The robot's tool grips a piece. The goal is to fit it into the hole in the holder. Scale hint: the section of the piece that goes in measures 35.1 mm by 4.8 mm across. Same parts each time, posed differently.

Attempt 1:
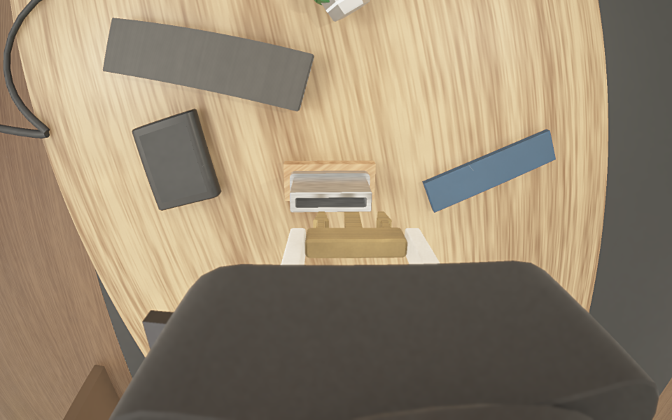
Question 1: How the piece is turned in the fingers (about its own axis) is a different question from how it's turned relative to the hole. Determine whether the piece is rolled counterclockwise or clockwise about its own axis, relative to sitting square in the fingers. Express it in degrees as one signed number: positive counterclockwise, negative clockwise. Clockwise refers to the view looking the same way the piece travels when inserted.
0
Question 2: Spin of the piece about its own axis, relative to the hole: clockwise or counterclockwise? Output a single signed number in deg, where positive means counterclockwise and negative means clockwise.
0
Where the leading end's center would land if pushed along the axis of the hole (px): [349, 207]

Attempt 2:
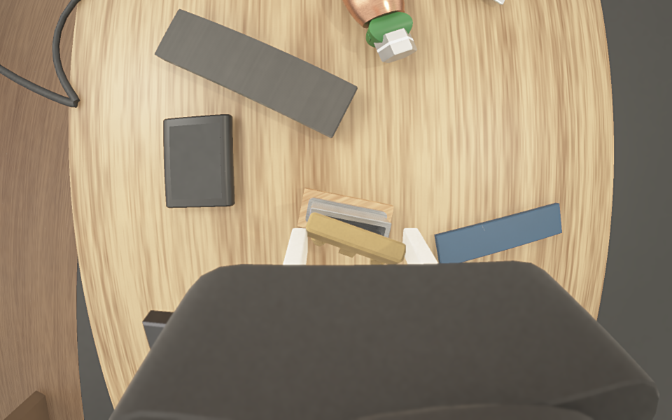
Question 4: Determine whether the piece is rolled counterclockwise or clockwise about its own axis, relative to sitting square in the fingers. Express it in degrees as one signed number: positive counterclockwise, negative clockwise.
-19
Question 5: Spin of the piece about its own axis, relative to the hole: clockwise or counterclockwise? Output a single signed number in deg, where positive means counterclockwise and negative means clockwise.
-9
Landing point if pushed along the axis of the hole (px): [345, 247]

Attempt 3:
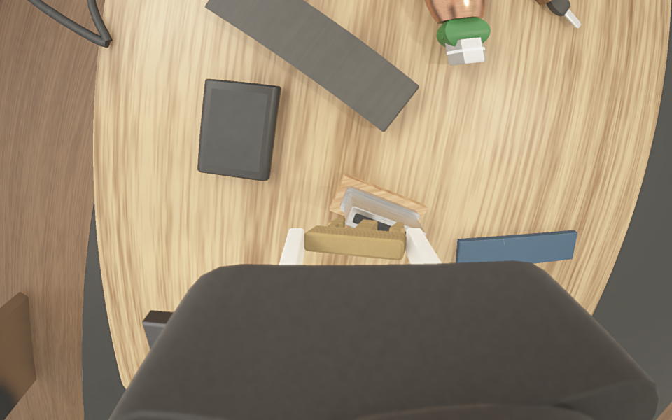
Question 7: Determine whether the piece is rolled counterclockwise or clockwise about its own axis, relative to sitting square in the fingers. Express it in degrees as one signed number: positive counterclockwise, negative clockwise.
-1
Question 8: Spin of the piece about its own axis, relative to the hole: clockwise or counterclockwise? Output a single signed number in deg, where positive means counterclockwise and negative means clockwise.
21
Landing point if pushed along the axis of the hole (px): [369, 220]

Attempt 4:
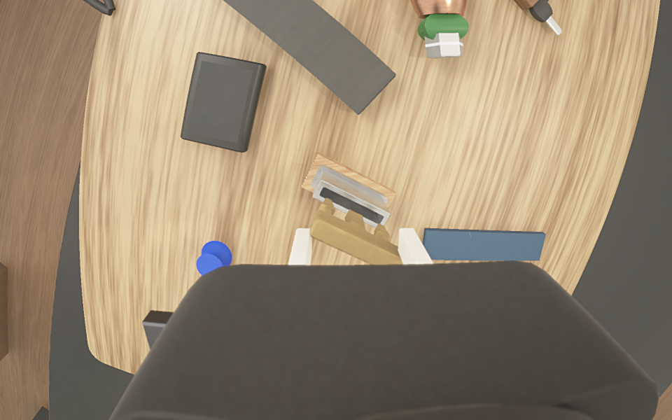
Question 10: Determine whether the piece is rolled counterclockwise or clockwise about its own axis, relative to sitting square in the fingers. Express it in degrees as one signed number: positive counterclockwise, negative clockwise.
-27
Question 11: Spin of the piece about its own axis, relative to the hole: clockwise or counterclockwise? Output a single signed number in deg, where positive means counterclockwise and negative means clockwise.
0
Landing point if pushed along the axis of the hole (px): [351, 205]

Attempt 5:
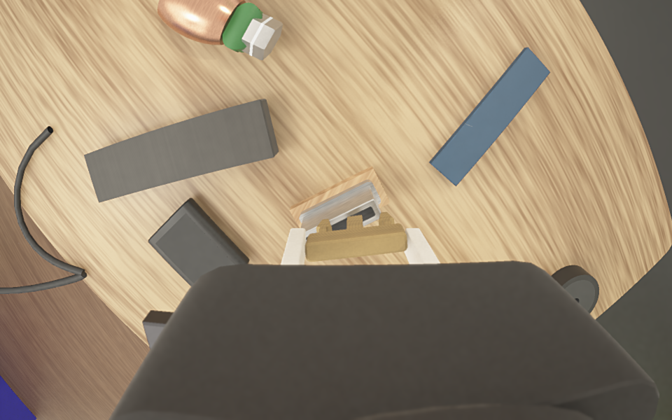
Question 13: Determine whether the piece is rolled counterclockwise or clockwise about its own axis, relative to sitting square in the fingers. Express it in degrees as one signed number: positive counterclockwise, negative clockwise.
8
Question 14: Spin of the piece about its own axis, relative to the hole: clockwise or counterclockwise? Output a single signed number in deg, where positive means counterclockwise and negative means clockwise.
-20
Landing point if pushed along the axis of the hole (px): [355, 219]

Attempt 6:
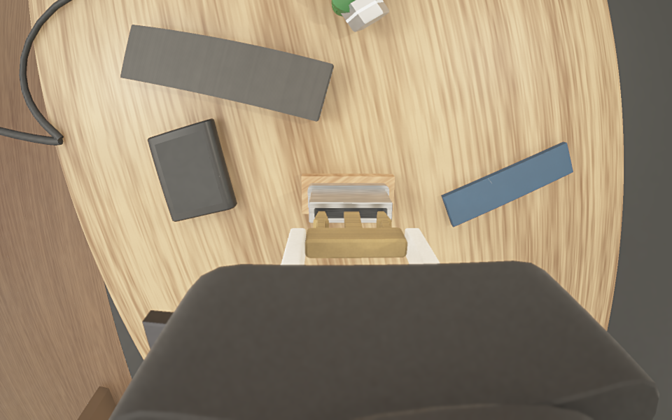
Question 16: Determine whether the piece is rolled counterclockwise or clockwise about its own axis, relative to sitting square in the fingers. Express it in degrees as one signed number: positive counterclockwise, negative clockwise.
0
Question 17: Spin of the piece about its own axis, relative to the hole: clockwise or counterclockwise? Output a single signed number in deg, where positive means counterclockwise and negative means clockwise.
0
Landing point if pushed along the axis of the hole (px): [350, 213]

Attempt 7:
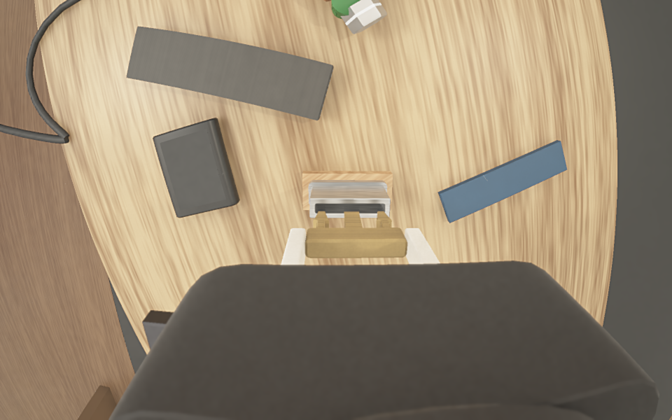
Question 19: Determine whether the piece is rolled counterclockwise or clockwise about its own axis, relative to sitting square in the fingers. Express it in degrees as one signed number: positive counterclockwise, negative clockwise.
0
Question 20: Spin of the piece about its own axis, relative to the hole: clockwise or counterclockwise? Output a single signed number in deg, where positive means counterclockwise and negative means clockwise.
0
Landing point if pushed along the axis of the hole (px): [350, 208]

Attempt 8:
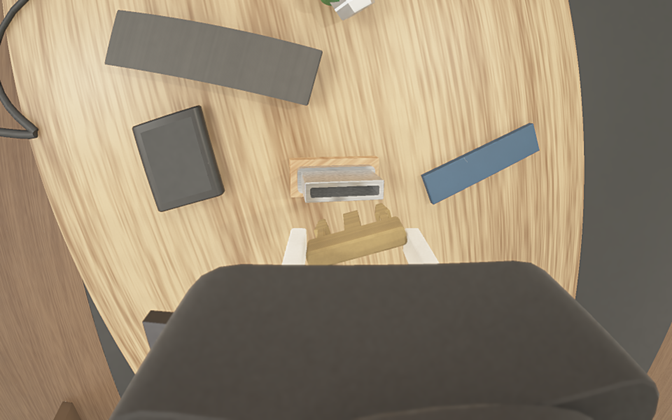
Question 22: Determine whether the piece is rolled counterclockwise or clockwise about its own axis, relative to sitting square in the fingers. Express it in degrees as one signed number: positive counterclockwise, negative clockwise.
16
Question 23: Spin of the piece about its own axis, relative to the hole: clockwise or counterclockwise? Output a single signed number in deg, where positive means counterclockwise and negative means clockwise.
16
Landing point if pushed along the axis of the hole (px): [345, 206]
